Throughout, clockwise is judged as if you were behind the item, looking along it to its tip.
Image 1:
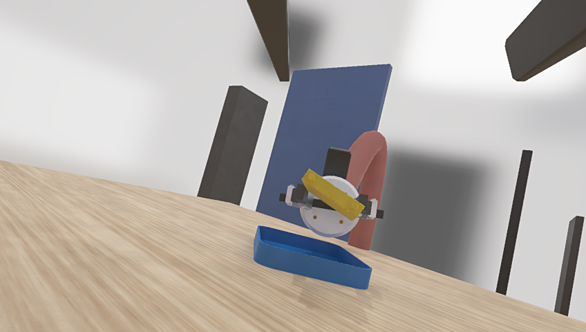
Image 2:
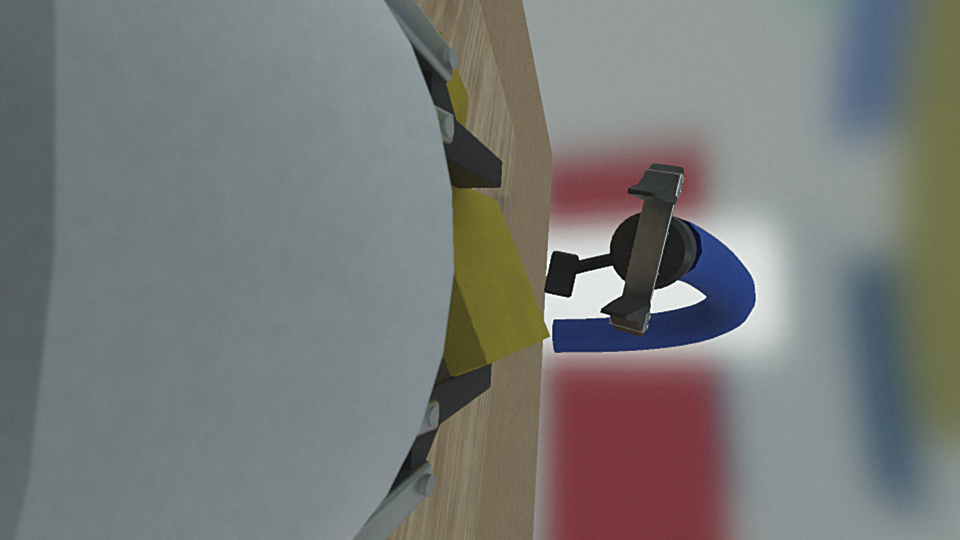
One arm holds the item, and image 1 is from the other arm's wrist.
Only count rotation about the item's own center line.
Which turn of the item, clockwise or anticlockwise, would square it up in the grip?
clockwise
